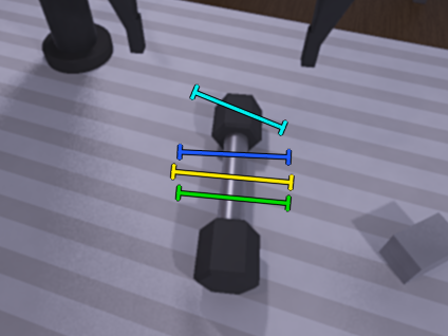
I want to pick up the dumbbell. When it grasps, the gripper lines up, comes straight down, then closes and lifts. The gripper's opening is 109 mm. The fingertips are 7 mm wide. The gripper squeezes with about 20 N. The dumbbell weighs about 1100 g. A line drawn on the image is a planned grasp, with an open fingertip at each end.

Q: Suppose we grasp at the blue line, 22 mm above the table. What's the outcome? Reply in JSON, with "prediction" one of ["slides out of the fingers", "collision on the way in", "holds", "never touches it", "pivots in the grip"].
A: {"prediction": "pivots in the grip"}
